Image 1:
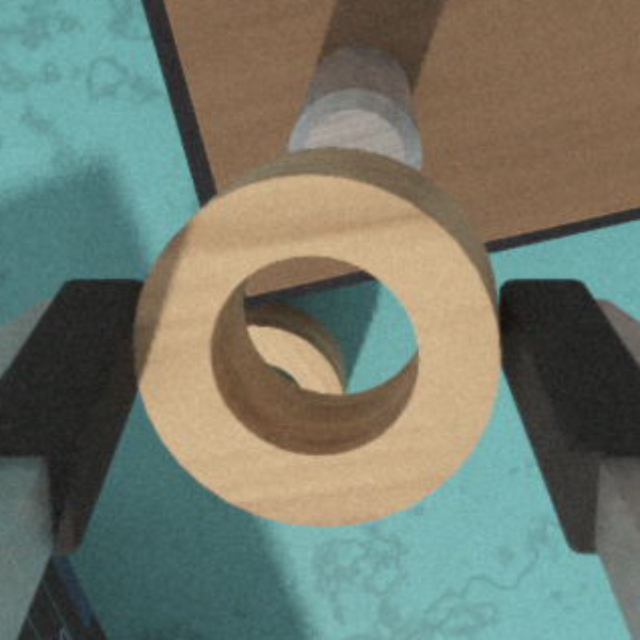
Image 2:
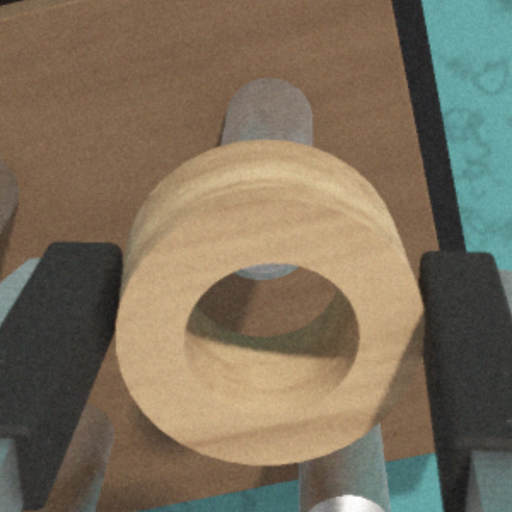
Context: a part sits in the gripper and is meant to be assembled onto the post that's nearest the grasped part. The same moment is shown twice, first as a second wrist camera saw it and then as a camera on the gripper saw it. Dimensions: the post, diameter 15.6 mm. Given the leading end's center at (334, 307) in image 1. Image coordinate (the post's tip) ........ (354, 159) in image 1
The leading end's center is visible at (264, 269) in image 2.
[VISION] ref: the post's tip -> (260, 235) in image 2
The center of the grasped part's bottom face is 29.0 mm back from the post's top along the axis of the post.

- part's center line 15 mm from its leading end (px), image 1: (314, 355)
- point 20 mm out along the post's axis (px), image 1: (351, 197)
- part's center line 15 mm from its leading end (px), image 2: (272, 338)
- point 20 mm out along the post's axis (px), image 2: (255, 301)
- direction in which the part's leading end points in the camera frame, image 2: [-0.10, -0.51, 0.85]
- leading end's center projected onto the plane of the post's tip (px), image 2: (270, 177)
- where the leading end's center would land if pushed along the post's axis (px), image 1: (341, 233)
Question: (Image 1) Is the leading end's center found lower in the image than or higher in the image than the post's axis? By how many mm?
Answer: lower, 8.6 mm
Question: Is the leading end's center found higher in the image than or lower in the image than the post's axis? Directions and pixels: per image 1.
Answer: lower
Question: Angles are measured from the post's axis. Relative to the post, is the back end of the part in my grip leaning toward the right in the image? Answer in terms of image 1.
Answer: No
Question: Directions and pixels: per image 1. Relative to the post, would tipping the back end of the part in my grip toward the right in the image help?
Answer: Yes
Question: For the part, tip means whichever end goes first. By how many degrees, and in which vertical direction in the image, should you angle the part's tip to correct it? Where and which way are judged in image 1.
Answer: 2° up
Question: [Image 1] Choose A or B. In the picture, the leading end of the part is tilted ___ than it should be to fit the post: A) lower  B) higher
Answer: A
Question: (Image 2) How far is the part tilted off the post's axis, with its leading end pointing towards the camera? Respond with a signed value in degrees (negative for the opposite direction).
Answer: 1
